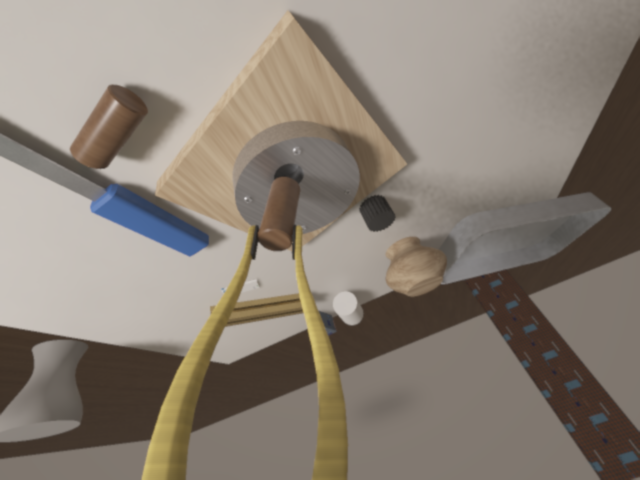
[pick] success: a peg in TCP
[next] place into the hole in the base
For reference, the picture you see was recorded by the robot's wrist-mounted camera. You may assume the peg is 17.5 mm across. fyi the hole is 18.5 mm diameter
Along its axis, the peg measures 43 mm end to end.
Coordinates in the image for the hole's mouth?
(289, 176)
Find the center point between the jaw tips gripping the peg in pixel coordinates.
(276, 228)
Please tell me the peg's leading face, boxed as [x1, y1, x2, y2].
[273, 177, 299, 198]
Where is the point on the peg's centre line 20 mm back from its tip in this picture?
(281, 210)
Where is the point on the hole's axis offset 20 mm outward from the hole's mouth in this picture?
(296, 198)
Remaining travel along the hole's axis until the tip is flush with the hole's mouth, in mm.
5 mm
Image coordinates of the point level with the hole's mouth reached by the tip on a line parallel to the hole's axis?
(284, 182)
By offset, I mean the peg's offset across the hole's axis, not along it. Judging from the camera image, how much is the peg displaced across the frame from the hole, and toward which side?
4 mm toward the left
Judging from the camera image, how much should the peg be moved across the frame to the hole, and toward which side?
4 mm toward the right
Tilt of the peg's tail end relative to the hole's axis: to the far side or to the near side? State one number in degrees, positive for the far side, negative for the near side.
-6
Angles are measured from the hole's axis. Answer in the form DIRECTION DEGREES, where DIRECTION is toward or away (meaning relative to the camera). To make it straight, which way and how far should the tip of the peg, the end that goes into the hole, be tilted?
toward 6
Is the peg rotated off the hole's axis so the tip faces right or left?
Right
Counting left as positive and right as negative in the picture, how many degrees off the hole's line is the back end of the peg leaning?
18°
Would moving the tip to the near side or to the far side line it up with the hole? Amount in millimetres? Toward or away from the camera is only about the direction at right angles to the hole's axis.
Near side, 4 mm
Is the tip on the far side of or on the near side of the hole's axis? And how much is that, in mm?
Far side, 4 mm
